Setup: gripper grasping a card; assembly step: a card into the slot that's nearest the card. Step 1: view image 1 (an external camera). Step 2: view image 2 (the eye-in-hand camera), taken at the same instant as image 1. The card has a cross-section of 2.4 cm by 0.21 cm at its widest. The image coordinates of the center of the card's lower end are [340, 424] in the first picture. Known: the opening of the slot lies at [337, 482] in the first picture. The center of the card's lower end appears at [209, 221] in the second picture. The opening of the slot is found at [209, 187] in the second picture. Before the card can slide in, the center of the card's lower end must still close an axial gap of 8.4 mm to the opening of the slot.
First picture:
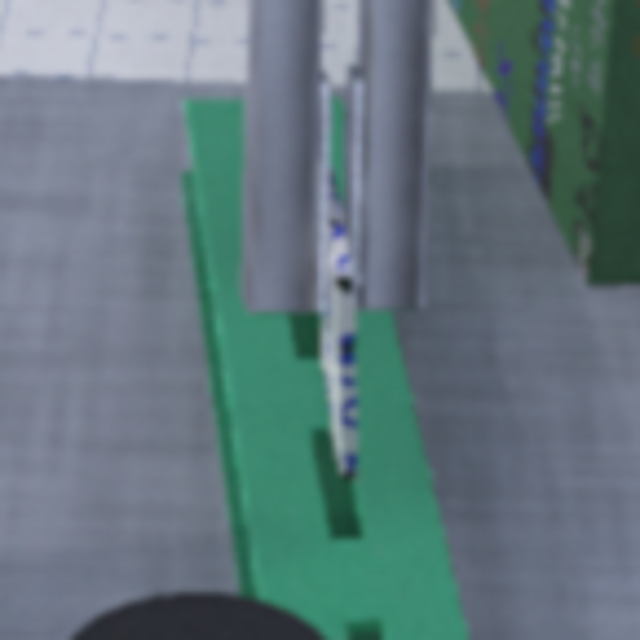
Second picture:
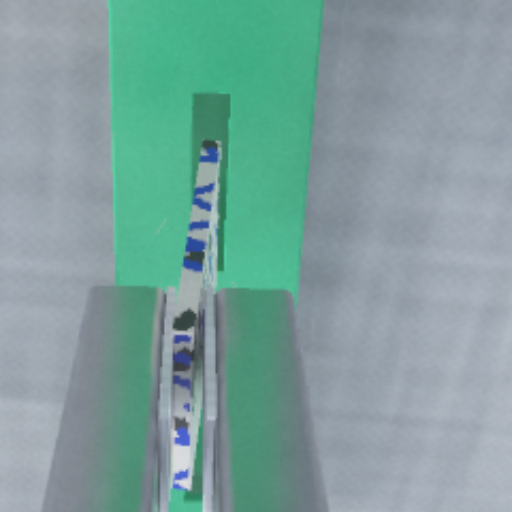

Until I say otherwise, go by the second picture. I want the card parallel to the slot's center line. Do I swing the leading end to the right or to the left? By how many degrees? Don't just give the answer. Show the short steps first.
Leading end at [209, 221]
30 mm back along its center line: [183, 403]
If it were straight, that would be at [209, 385]
The difference has a component of 25.7 px to the left
At about 9.69 px/mm, that's 25.7 / 9.69 = 2.7 mm
Its back end leans asin(2.7 / 30) = 5° that way, so its leading end points to the right
So: left, 5 degrees

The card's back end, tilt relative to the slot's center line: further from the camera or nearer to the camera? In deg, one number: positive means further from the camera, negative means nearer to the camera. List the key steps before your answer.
If it were straight, the card would be seen about 34° from end-on
It's seen about 39° from end-on
Its back end leans 39 - 34 = 5° further from the camera, so its leading end points nearer to the camera
So: 5

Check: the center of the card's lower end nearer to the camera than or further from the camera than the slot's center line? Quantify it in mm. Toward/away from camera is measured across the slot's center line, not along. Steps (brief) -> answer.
The second picture: leading end at [209, 221], slot at [209, 187]
The first picture: leading end at [340, 424], slot at [337, 482]
Let g be the gap along the axis, d the offset away from the second picture's camera, and s the offset to the right in the second picture
s ≈ 0.0 mm
In the second picture it looks 4.0 mm out along the axis: 0.54 g + 0.84 d = 4.0
In the first picture it looks 7.4 mm out along the axis: 0.85 g - 0.53 d + 0.09 s = 7.4
Solving: g = 8.3 mm, d = -0.6 mm
So: nearer, 0.6 mm

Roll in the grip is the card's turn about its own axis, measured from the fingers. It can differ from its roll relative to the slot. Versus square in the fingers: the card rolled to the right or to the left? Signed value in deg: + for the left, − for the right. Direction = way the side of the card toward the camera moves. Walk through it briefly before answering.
Across its leading end, its midline runs from [201, 220] to [218, 221]
Square in the fingers, that would run from [201, 220] to [218, 221]
So it's rolled about 0°
So: 0
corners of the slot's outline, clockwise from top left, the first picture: [310, 428], [343, 427], [366, 538], [330, 539]
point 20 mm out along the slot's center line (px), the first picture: [345, 348]
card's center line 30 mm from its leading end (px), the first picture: [335, 231]
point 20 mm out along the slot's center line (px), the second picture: [209, 282]
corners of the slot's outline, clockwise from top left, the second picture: [193, 93], [231, 94], [223, 272], [190, 271]
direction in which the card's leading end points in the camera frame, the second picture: [0.11, -0.70, 0.71]
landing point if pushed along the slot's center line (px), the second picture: [209, 183]
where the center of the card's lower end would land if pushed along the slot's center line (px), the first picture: [337, 479]
